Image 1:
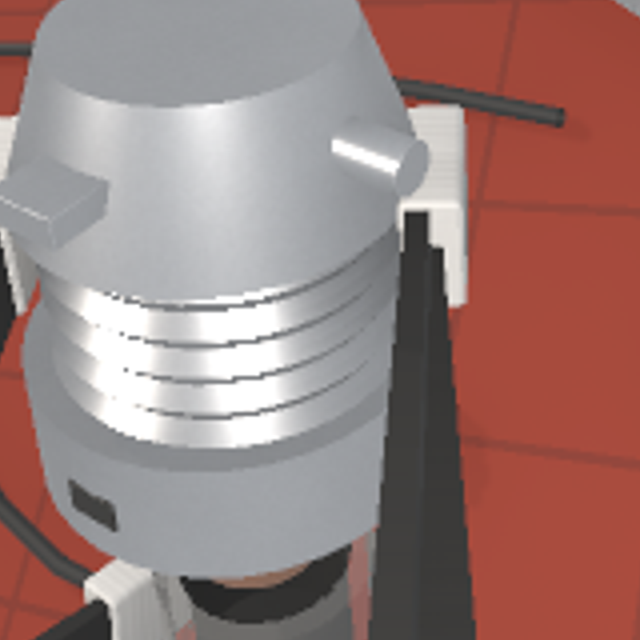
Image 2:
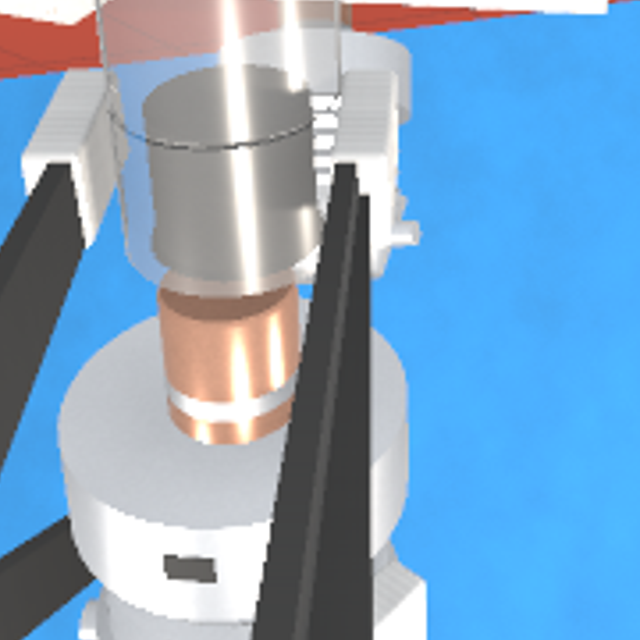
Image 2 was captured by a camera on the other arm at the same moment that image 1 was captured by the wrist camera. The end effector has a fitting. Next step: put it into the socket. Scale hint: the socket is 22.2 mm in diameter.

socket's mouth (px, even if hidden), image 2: [238, 231]
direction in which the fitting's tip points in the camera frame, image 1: [0.02, 0.88, 0.47]
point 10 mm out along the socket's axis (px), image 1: [258, 498]
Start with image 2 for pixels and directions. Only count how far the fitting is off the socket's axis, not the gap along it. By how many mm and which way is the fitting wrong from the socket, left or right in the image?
2.2 mm left
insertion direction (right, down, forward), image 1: [0.03, 0.88, 0.47]
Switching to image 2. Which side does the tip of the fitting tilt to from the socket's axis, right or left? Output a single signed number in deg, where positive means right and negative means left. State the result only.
+1
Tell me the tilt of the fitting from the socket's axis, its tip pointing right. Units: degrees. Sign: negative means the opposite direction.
+1
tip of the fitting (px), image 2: [227, 280]
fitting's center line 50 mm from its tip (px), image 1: [223, 230]
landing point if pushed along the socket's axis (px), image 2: [223, 240]
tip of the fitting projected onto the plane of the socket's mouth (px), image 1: [262, 567]
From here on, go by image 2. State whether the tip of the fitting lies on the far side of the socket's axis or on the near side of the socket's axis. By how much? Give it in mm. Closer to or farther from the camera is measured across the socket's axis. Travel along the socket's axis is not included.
near side, 1.8 mm
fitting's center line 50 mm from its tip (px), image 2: [248, 547]
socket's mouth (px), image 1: [264, 550]
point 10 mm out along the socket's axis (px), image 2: [243, 290]
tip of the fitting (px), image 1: [257, 532]
